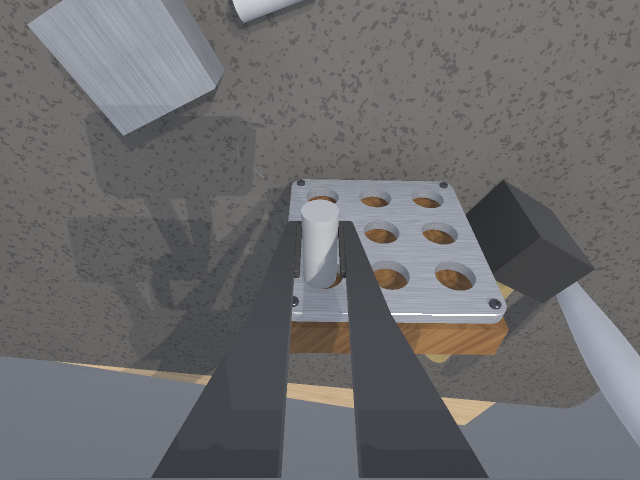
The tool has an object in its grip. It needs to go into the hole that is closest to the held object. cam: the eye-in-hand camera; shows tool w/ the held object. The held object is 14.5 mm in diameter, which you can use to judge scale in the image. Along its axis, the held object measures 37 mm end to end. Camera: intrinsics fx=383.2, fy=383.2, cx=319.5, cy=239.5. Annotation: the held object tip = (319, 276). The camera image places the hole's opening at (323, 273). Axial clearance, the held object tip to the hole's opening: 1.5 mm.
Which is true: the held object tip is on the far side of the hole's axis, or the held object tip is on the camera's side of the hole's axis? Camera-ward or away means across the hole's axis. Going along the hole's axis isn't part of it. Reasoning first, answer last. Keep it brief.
Leading end at (319, 276), hole at (323, 273)
Gap along the axis ≈ 1.5 mm
Pushed straight in, it lands at (319, 278)
Its miss has a component of 5.4 px towards the camera
Scale that way ≈ 1.62 px/mm
Offset = 5.4 / 1.62 = 3.3 mm
Answer: camera's side
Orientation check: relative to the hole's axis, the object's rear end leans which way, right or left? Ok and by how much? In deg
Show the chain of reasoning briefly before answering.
Leading end at (319, 276)
30 mm back along its center line: (319, 224)
If it were straight, that would be at (321, 224)
The difference has a component of 1.5 px left
At about 2.54 px/mm, that's 1.5 / 2.54 = 0.6 mm
Its rear end leans asin(0.6 / 30) = 1° that way, so its leading end points right
Answer: 1 degree left
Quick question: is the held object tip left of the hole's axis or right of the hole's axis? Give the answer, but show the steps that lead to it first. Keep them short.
Leading end at (319, 276), hole at (323, 273)
Gap along the axis ≈ 1.5 mm
Pushed straight in, it lands at (319, 278)
Its miss has a component of 3.3 px left
Scale that way ≈ 2.21 px/mm
Offset = 3.3 / 2.21 = 1.5 mm
Answer: left
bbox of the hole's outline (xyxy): [303, 259, 343, 288]
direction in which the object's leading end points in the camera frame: [0.00, 0.75, 0.66]
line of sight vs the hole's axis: 43 degrees
